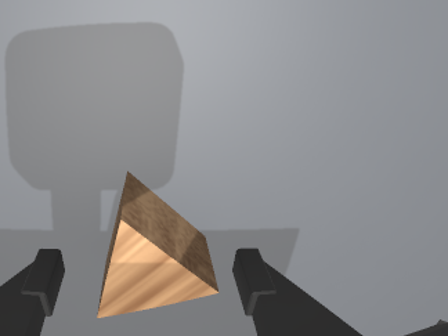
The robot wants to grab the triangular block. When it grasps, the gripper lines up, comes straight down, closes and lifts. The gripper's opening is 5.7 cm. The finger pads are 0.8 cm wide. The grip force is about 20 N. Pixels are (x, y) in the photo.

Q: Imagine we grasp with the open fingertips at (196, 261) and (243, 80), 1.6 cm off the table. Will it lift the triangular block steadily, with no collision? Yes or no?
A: No
